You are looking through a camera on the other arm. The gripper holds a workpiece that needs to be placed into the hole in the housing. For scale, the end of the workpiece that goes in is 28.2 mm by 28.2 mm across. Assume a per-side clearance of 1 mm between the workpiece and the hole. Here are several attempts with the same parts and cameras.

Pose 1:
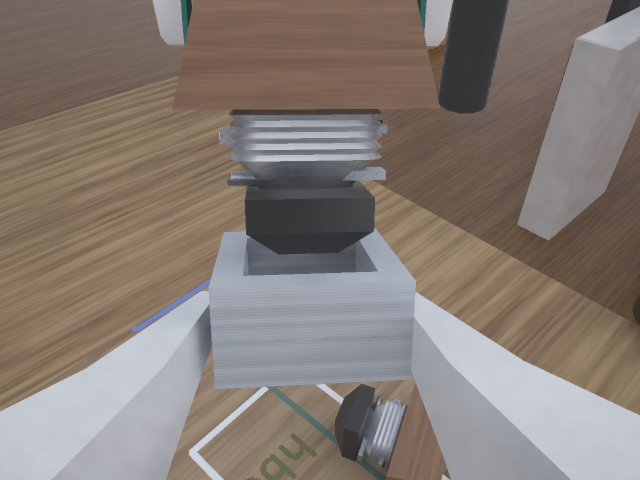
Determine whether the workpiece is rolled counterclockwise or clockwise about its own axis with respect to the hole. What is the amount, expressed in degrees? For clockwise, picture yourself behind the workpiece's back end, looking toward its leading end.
0°
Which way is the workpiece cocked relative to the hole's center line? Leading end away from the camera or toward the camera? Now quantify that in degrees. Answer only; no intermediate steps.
0°
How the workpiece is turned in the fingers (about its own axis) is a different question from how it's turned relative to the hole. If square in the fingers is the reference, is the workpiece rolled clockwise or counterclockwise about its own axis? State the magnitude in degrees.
0°
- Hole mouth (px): x=306, y=253

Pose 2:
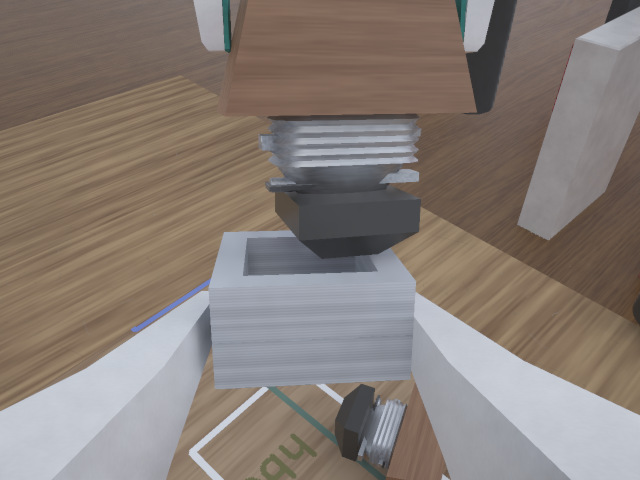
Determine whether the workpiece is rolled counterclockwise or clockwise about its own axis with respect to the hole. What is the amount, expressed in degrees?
Counterclockwise, 10°
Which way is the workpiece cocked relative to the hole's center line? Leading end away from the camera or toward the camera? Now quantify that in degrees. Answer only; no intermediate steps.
0°
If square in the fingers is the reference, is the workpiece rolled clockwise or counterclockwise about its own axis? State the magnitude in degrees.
Counterclockwise, 10°
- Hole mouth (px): x=306, y=253

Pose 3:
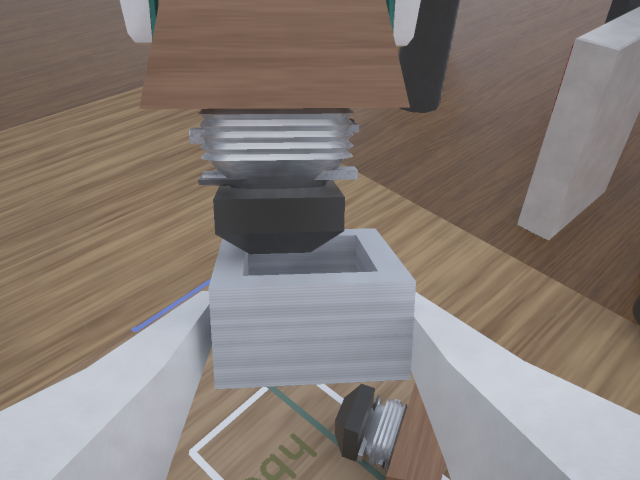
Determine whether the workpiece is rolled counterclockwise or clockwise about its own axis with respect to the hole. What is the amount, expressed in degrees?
0°
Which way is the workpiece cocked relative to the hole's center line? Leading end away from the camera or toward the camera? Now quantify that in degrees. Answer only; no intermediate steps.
0°
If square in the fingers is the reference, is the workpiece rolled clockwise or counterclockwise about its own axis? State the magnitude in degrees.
Clockwise, 5°
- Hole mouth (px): x=306, y=253

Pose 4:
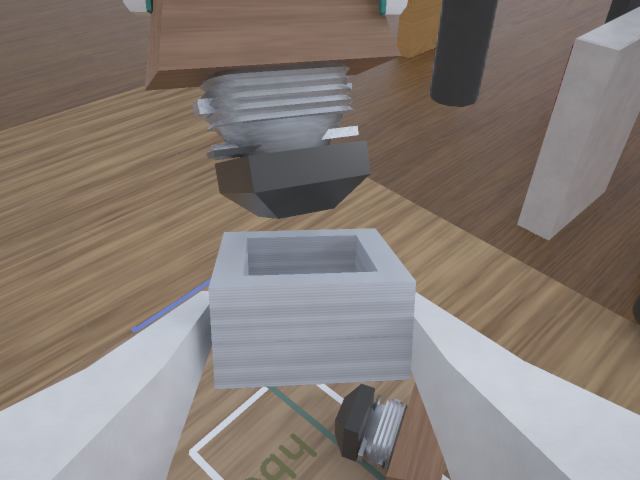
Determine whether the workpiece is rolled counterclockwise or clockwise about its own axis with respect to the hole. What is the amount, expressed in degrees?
Counterclockwise, 20°
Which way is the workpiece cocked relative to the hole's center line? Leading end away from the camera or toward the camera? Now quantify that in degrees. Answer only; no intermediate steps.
Toward, 8°
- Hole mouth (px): x=306, y=253

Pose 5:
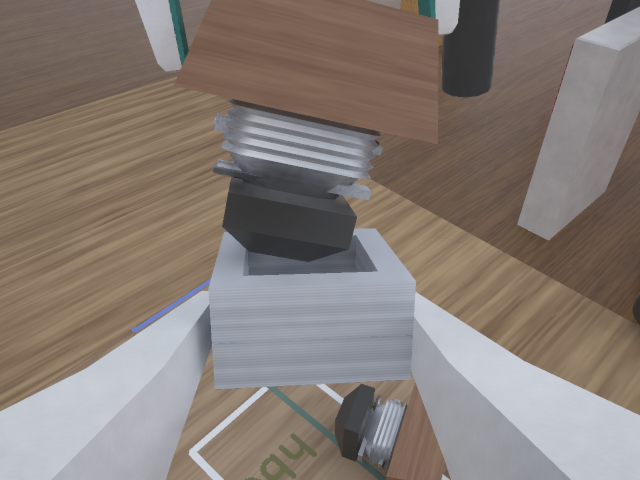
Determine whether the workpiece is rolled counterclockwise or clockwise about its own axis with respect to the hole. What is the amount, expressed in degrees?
Counterclockwise, 1°
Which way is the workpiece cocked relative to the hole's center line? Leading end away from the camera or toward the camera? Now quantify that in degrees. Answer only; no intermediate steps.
Away, 1°
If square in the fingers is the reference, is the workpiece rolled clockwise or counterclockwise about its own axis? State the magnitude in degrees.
Counterclockwise, 1°
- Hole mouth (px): x=306, y=253
